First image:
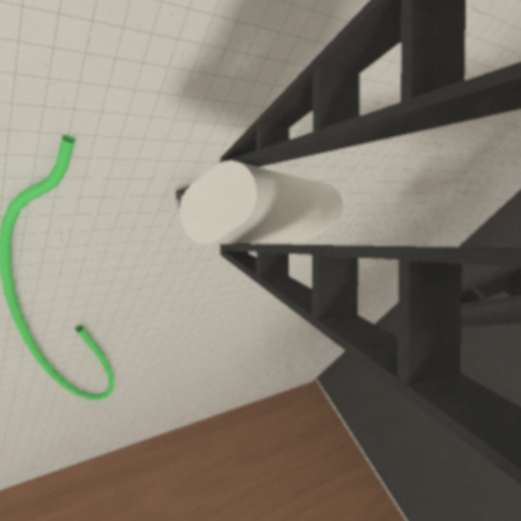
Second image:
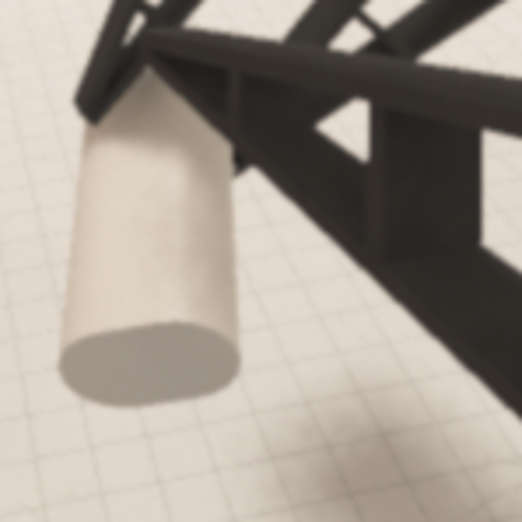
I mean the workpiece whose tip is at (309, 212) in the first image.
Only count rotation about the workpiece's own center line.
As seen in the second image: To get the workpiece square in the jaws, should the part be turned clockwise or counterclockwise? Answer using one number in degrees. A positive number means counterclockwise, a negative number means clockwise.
28
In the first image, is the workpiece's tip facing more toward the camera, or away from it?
Away
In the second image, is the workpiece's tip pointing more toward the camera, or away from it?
Toward
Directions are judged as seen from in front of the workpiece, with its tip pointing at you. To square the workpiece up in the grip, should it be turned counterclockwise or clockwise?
Counterclockwise
